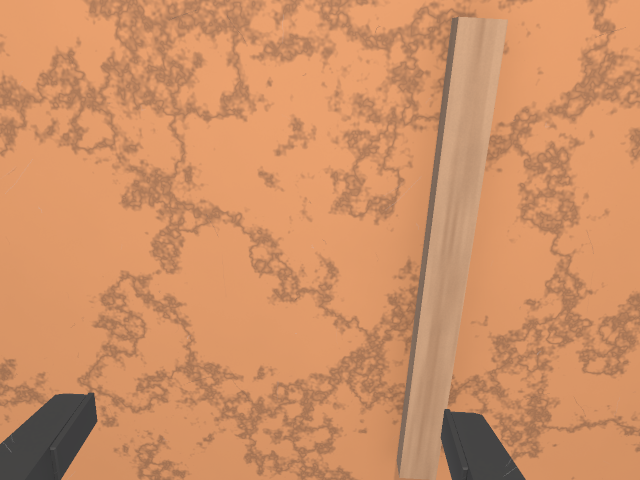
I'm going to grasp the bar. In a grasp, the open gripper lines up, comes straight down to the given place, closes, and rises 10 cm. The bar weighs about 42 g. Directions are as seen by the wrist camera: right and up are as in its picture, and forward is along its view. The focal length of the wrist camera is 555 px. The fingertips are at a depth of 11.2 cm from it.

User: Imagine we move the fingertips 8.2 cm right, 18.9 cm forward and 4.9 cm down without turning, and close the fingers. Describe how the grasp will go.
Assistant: It's held firmly, and lifts cleanly.

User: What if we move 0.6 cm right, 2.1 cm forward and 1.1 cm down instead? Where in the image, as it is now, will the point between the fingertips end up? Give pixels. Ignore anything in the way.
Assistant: (300, 433)

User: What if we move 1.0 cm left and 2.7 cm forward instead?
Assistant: (236, 380)

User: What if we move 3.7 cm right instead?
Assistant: (451, 414)
